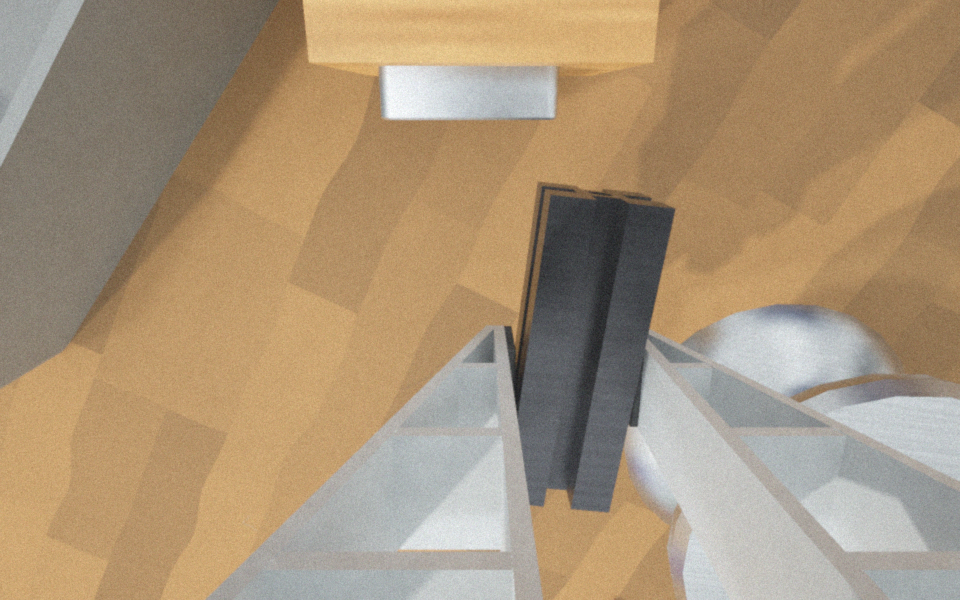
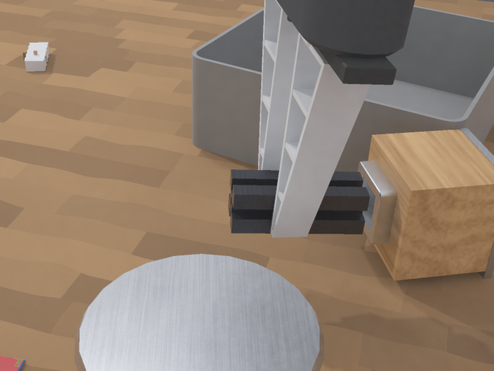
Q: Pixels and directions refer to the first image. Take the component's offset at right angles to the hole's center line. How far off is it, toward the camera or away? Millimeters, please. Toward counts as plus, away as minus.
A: +14.2 mm
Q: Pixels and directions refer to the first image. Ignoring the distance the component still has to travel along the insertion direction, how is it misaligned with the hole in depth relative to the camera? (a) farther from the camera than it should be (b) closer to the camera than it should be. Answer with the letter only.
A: b
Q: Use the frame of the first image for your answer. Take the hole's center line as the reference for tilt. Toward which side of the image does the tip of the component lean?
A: Right
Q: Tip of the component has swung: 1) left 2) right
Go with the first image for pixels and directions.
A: 2
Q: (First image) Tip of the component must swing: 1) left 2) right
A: 1
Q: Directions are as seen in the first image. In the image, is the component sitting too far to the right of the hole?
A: Yes
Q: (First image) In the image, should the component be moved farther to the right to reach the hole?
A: No
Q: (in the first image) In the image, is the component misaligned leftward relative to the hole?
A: No
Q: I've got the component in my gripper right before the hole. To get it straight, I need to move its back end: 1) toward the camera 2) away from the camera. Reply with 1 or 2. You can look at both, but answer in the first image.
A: 2
